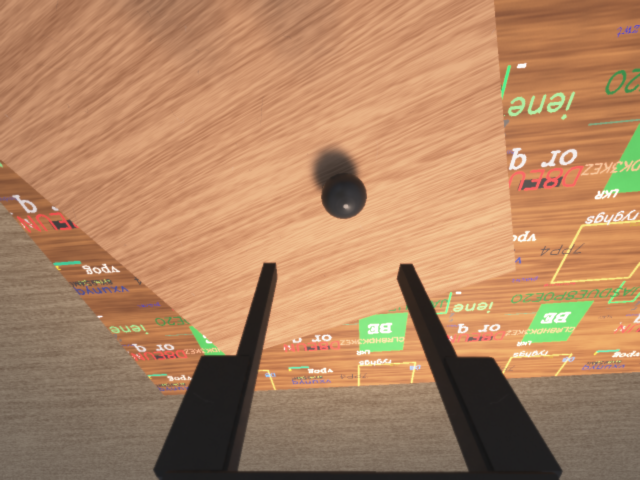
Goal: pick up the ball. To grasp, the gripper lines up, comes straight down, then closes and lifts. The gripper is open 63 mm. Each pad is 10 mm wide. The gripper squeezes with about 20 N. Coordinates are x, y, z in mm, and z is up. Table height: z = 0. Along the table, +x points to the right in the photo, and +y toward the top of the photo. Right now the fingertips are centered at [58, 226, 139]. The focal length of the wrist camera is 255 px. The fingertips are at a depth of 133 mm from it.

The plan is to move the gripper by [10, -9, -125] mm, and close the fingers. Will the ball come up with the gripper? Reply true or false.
true

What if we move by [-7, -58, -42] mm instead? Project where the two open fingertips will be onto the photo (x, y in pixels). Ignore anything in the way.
[282, 292] and [363, 293]

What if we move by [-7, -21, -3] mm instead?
[269, 294] and [378, 295]

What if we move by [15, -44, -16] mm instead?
[308, 305] and [402, 306]

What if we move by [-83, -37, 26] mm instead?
[114, 358] and [237, 359]
